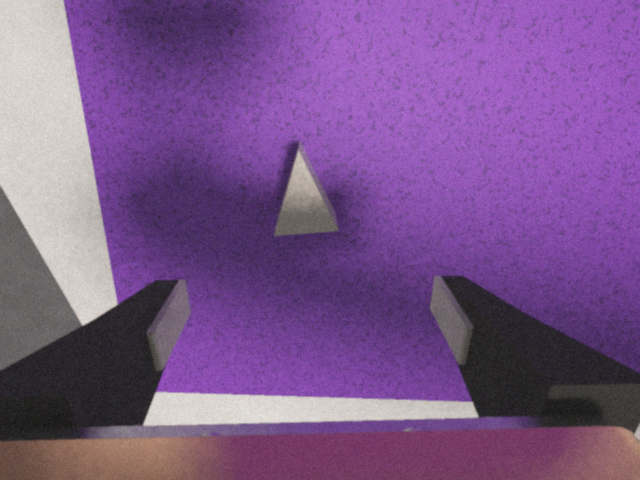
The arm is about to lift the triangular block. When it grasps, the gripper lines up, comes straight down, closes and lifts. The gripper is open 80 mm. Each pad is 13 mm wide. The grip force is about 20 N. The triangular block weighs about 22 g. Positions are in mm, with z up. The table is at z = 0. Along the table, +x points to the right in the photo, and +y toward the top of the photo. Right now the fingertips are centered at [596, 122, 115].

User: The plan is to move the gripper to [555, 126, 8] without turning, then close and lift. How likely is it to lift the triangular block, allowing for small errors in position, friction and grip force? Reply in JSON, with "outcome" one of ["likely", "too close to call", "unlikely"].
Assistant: {"outcome": "unlikely"}

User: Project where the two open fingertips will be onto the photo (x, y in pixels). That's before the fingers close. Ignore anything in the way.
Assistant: [170, 190] and [308, 189]

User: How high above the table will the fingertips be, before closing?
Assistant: 8 mm

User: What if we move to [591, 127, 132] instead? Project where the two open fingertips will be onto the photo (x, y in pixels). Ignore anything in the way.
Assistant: [150, 317] and [434, 312]

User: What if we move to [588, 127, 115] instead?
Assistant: [161, 283] and [409, 280]

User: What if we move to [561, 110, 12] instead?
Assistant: [183, 218] and [319, 217]

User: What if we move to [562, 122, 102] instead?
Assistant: [104, 277] and [328, 274]

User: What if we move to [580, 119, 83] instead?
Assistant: [173, 260] and [369, 258]

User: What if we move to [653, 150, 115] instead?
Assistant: [366, 214] and [628, 211]

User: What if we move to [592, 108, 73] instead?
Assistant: [212, 271] and [391, 268]

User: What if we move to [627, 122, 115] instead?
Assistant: [284, 294] and [524, 290]
